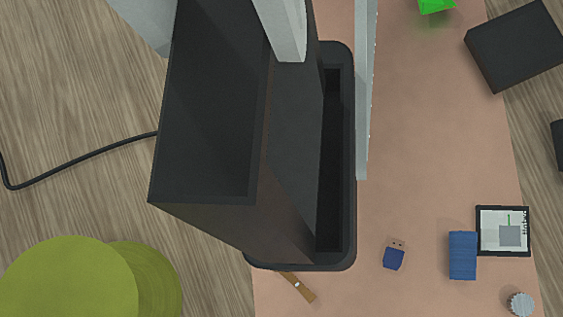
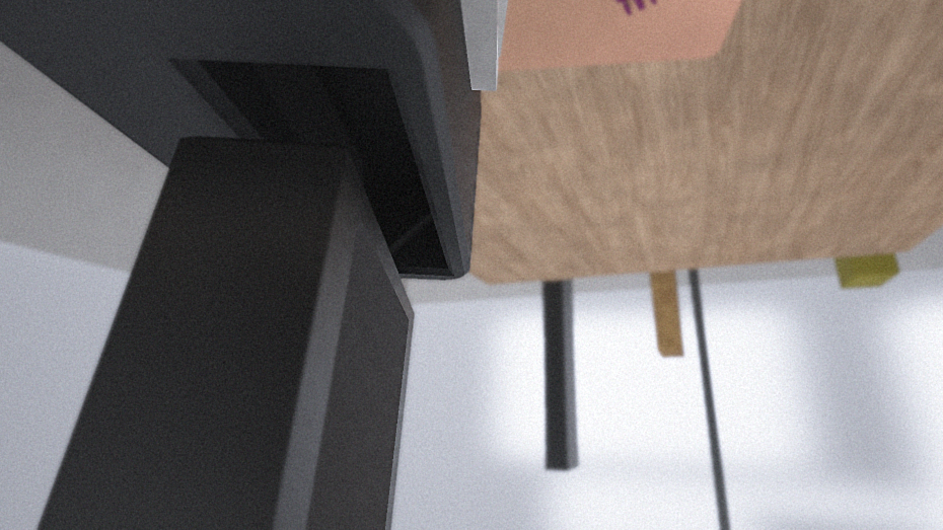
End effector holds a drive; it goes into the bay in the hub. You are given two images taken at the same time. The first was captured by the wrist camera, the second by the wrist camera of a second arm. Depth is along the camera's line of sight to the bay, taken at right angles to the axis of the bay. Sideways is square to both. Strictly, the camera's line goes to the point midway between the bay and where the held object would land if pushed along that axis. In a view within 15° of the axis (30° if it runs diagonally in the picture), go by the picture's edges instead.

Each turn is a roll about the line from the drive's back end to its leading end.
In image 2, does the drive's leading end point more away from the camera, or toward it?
Away

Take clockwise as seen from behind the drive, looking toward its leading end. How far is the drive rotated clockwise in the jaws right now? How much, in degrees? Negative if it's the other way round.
0
